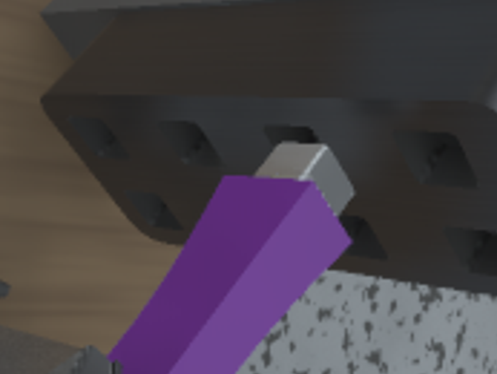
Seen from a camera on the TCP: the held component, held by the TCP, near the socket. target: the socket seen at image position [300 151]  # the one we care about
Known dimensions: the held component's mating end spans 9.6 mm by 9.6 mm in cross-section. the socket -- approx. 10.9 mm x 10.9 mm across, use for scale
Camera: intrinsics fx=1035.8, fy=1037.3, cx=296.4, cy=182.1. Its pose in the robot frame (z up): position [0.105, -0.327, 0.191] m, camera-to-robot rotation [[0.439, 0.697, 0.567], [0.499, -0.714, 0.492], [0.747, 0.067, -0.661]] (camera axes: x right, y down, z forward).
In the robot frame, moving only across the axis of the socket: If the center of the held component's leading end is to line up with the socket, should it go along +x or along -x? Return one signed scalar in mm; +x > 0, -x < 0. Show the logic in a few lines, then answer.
Move right ≈ -3.5 mm, along [0.76, 0.00, 0.65]
Move to the far side ≈ 12.1 mm, along [0.65, 0.00, -0.76]
x: -3.5 × 0.76 + 12.1 × 0.65 = 5.2 mm
=> 5.2
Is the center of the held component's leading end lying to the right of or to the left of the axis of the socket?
Right
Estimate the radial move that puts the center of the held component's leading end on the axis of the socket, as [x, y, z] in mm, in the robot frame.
[5.2, 0.0, -11.5]
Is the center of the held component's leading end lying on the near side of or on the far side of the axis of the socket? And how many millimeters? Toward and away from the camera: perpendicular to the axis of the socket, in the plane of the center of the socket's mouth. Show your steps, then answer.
Leading end at [317, 166], socket at [300, 151]
Gap along the axis ≈ 7.7 mm
Pushed straight in, it lands at [343, 129]
Its miss has a component of 42.4 px to the near side
Scale that way ≈ 3.51 px/mm
Offset = 42.4 / 3.51 = 12.1 mm
=> Near side, 12.1 mm
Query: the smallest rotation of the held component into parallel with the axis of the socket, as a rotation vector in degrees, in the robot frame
[-1, 0, 1]
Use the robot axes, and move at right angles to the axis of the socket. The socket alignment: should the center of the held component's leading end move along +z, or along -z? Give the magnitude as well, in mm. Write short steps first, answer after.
Move right ≈ -3.5 mm, along [0.76, 0.00, 0.65]
Move to the far side ≈ 12.1 mm, along [0.65, 0.00, -0.76]
z: -3.5 × 0.65 + 12.1 × -0.76 = -11.5 mm
=> -z, 11.5 mm
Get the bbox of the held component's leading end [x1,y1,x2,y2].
[280, 142, 355, 191]
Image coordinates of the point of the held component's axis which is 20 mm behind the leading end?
[241, 270]
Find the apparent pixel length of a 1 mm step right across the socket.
6.4
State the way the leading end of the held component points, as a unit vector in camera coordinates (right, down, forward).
[0.52, -0.70, 0.49]
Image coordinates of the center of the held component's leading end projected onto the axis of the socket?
[275, 186]
